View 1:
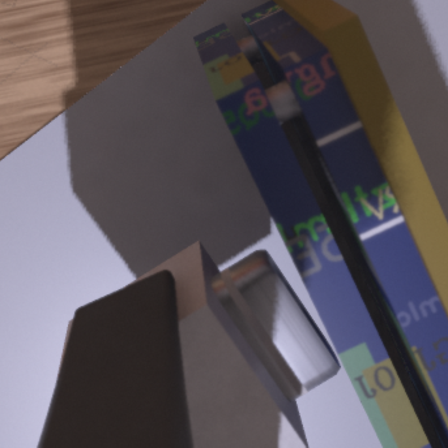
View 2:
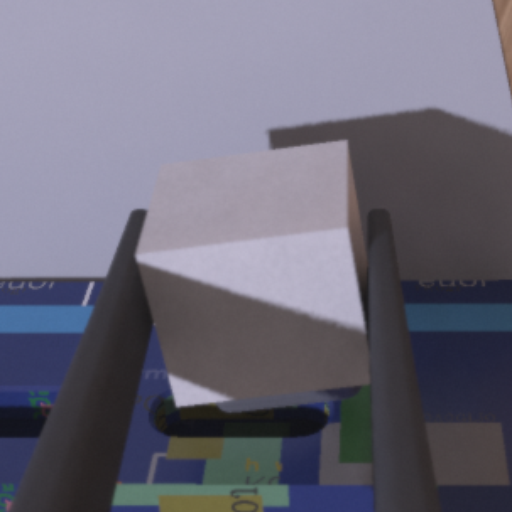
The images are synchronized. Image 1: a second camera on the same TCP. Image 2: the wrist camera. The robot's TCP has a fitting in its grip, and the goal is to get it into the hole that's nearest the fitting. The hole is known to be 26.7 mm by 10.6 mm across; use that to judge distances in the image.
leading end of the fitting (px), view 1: (303, 308)
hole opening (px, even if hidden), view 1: (337, 347)
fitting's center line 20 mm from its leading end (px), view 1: (193, 375)
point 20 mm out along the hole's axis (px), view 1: (219, 401)
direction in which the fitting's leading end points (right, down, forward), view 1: [0.84, -0.53, -0.06]
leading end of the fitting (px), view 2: (289, 391)
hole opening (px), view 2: (241, 410)
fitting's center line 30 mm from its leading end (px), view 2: (254, 224)
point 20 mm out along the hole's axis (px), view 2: (233, 303)
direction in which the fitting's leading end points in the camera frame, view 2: [0.15, 0.88, 0.45]
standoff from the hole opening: 2 mm
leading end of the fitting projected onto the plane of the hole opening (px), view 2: (290, 402)
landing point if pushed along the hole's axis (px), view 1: (316, 302)

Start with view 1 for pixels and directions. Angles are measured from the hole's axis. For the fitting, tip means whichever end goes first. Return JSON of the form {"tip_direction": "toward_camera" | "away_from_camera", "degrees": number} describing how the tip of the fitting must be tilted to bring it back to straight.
{"tip_direction": "away_from_camera", "degrees": 4}

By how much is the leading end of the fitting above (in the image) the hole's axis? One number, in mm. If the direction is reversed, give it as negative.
+7

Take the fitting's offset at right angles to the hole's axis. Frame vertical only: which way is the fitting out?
Toward the top

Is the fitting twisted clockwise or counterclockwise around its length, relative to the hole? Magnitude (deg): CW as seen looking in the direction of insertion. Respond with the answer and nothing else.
counterclockwise, 1 degree

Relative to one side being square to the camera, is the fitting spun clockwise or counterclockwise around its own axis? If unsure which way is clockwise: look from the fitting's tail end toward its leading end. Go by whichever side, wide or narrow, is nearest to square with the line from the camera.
clockwise
